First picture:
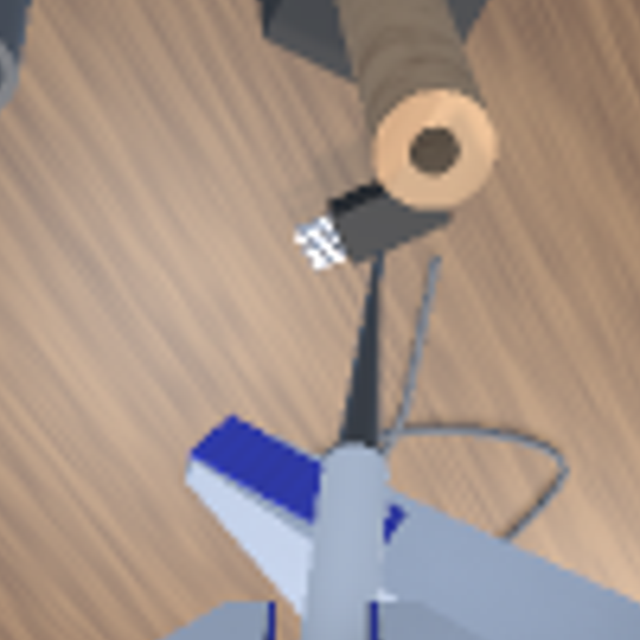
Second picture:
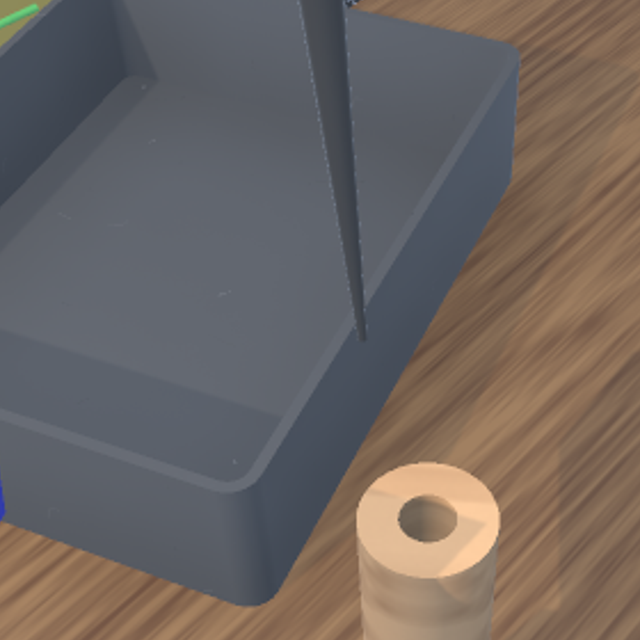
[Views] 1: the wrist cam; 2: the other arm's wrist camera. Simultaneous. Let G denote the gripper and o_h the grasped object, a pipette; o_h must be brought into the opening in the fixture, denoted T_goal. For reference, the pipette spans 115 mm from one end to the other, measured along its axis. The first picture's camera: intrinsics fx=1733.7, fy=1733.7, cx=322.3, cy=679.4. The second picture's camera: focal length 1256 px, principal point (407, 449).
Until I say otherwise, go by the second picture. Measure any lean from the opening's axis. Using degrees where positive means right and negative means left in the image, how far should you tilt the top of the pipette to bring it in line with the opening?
4°

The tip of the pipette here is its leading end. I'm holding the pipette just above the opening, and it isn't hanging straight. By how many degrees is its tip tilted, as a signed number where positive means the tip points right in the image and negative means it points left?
4°

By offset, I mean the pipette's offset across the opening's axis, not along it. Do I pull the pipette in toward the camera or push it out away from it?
Pull it in toward the camera, 7.9 mm.

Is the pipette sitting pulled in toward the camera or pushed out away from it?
Pushed out away from the camera, 7.9 mm.

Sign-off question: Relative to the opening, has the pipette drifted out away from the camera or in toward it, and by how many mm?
Out away from the camera, 7.9 mm

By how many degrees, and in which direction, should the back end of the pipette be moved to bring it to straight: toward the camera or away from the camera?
8°, toward the camera

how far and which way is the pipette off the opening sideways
7.0 mm left
